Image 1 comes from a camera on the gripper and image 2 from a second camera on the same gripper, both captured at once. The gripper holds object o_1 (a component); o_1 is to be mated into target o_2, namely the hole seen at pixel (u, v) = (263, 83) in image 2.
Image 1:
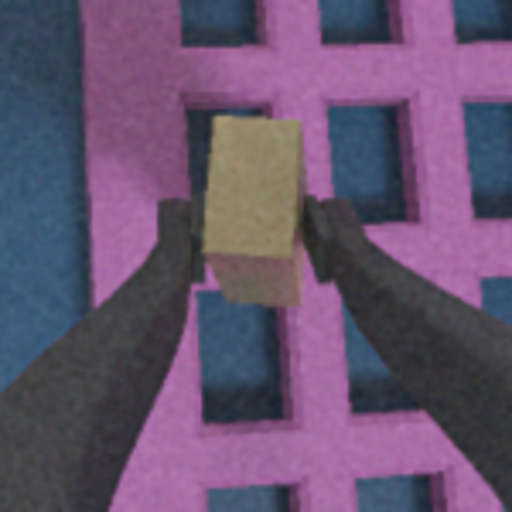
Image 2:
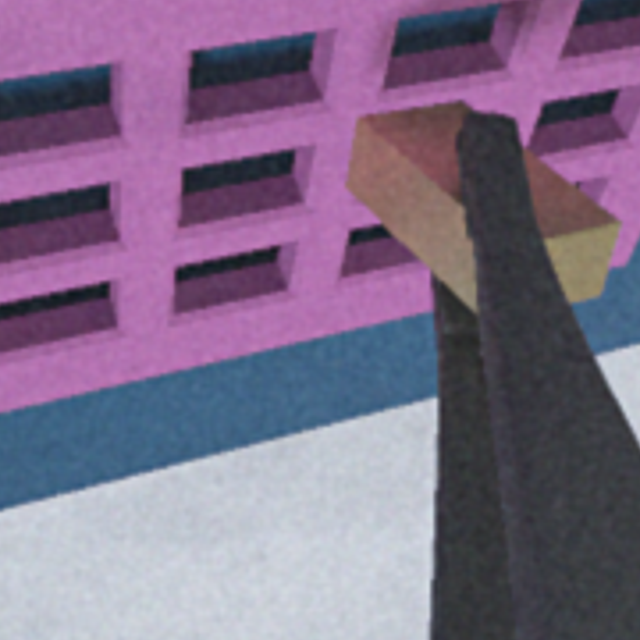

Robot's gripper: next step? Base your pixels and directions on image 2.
Swing the component's back end 15.2° left and 10.8° away from the camera, pivoting on its tip. Turn it 8.8° counterclockwise, as seen from its back end. Shift the component 12.2 mm left and 7.0 mm toward the camera. Then slide it straight in.
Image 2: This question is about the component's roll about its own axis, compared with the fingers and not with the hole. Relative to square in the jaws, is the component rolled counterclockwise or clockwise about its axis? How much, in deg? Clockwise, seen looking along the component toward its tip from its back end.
clockwise, 5.7°
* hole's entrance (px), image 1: (246, 355)
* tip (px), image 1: (268, 246)
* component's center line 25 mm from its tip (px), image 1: (255, 195)
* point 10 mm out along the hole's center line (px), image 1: (262, 355)
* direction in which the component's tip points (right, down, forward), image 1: [0.14, 0.34, 0.93]
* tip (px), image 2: (402, 141)
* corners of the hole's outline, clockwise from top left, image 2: (193, 56), (341, 33), (327, 107), (187, 131)
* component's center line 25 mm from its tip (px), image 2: (531, 251)
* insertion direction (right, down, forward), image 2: [-0.34, -0.72, 0.61]
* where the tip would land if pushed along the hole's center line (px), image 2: (366, 72)
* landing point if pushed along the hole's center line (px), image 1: (248, 253)
